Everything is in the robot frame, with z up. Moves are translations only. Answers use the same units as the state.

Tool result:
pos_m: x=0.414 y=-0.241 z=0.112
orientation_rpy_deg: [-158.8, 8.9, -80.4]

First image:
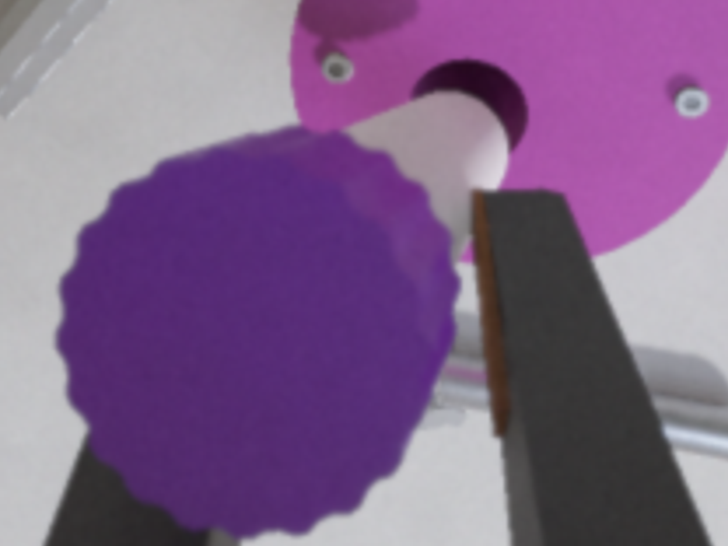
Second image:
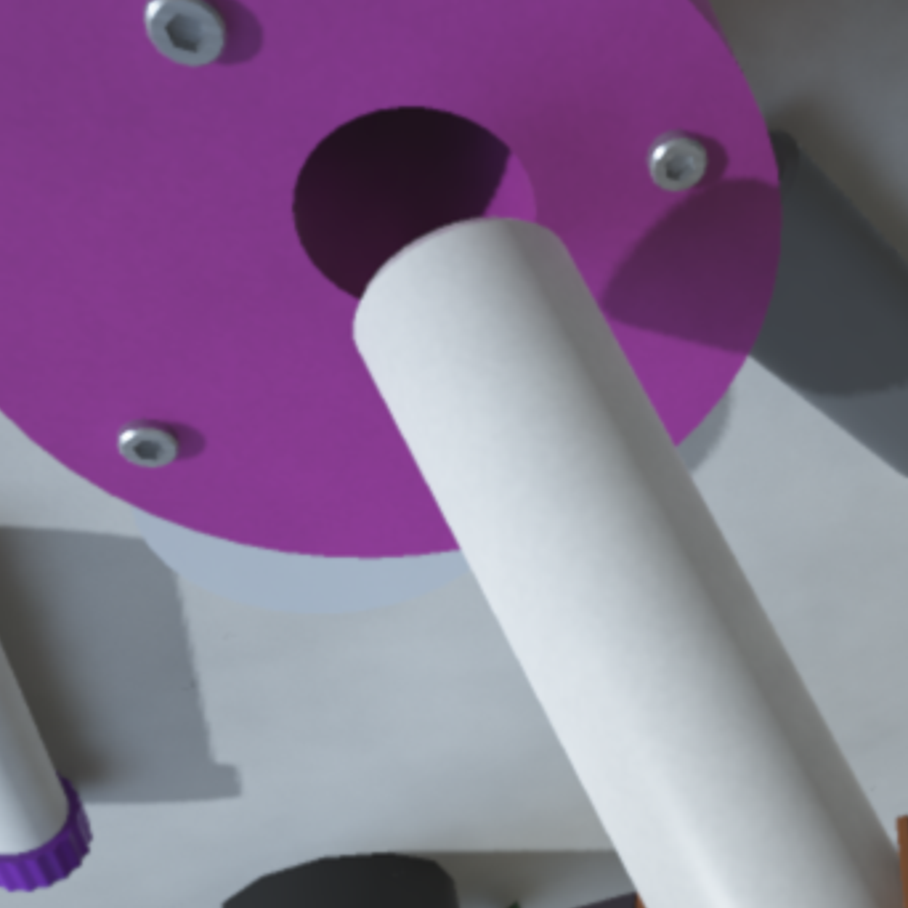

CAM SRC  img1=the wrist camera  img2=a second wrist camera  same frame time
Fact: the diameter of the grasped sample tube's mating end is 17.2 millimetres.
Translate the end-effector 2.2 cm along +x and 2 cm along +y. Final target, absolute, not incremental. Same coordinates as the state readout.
x=0.436 y=-0.221 z=0.112

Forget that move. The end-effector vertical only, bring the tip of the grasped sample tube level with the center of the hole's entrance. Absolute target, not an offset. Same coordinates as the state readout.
x=0.414 y=-0.241 z=0.101
